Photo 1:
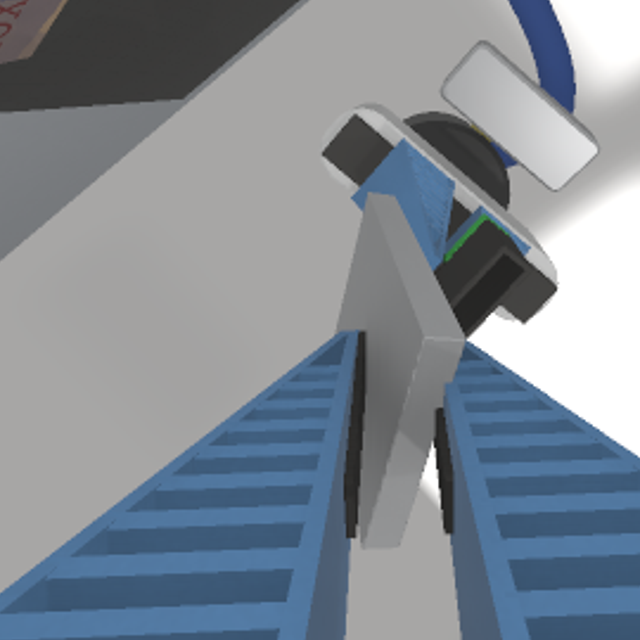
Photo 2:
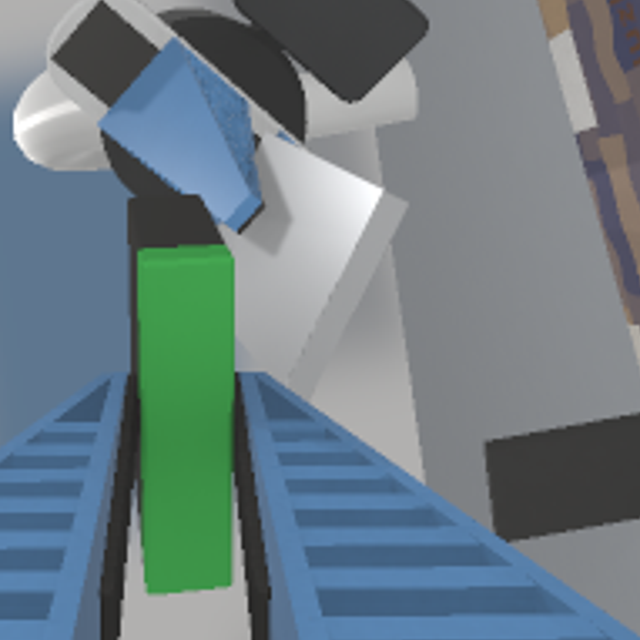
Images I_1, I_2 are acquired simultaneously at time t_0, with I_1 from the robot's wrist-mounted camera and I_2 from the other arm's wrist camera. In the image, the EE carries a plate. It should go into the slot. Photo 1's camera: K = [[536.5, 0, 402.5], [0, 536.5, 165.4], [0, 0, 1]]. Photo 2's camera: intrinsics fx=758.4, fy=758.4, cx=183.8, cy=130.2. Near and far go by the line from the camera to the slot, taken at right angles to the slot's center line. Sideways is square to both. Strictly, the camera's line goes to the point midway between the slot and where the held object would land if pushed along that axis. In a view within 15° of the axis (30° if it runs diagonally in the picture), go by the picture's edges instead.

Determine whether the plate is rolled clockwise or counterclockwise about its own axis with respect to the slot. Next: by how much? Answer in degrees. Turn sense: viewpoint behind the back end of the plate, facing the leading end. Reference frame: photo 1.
counterclockwise, 28 degrees
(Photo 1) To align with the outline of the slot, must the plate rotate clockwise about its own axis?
yes
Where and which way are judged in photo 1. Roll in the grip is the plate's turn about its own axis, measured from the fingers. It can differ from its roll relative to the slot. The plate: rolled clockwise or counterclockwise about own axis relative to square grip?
clockwise
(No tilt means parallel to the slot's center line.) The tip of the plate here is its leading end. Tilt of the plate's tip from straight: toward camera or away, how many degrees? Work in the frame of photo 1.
Toward, 8°
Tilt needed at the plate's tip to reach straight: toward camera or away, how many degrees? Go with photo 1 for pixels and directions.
Away, 8°
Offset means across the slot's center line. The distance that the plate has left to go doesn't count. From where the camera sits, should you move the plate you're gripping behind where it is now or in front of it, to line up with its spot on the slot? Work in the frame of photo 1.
Behind
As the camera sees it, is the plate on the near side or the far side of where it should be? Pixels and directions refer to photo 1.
the near side
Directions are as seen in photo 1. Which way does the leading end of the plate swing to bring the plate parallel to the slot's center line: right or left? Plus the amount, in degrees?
right, 7 degrees
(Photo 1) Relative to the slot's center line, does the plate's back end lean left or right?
right
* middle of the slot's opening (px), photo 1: x=462, y=318
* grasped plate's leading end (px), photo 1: x=362, y=271
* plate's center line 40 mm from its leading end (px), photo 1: x=401, y=416
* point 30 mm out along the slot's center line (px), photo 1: x=489, y=399
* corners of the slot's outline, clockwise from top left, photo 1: x=504, y=254, x=525, y=271, x=422, y=378, x=401, y=363
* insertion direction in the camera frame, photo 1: [-0.06, -0.24, 0.97]
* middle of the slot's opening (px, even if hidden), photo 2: x=166, y=335
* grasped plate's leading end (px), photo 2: x=346, y=297
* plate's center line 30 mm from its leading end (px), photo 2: x=269, y=235
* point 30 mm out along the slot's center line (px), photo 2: x=149, y=257
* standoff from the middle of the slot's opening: 12 mm
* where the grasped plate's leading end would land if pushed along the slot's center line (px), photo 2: x=373, y=331
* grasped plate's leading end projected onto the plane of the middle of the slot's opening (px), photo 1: x=362, y=249
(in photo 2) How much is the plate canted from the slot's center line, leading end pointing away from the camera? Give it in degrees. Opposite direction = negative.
5
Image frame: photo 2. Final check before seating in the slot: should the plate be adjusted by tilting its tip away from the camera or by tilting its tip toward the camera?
It should be adjusted by tilting its tip 5° toward the camera.
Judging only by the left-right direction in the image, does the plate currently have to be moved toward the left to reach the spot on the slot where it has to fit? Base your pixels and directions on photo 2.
Yes
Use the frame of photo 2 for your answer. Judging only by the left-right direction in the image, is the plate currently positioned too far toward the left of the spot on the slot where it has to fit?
No
